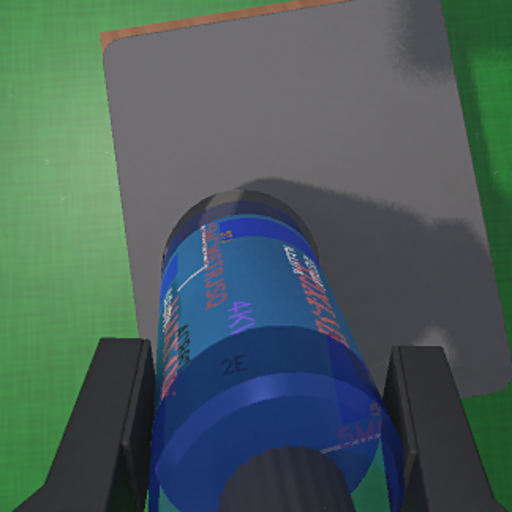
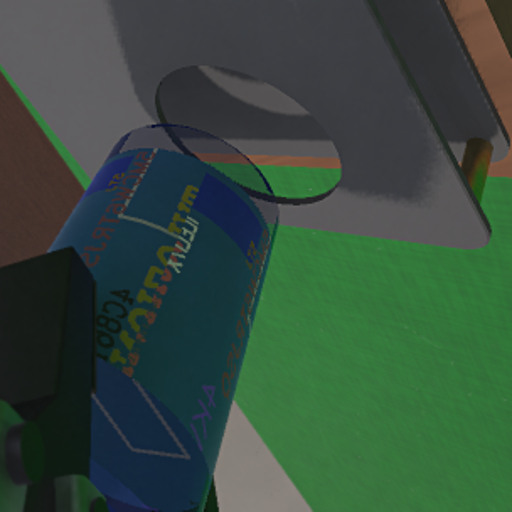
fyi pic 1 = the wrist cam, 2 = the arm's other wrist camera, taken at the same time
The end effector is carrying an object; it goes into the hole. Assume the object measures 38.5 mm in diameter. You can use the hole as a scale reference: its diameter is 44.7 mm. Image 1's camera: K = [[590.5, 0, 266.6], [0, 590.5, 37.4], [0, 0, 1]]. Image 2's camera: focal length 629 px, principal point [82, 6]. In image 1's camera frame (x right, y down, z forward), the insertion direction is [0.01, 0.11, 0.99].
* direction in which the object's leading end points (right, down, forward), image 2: [0.43, -0.46, 0.78]
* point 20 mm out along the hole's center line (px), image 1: [236, 293]
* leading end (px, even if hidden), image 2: [190, 190]
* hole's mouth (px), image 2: [240, 138]
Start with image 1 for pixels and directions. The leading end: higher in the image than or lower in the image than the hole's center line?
higher
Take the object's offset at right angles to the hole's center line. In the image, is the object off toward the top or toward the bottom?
Top
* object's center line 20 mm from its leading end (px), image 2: [160, 260]
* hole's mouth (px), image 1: [240, 270]
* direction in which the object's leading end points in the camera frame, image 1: [-0.14, -0.12, 0.98]
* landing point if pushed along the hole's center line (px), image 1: [242, 253]
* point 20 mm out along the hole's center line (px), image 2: [202, 207]
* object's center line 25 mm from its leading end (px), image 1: [249, 330]
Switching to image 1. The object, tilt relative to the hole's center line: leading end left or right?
left
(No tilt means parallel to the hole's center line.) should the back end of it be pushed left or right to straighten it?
left
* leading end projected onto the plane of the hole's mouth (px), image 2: [222, 134]
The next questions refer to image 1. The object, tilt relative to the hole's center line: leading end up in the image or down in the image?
up
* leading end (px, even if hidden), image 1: [238, 270]
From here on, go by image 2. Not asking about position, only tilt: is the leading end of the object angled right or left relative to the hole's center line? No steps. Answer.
left
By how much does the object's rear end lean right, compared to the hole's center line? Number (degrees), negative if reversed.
5
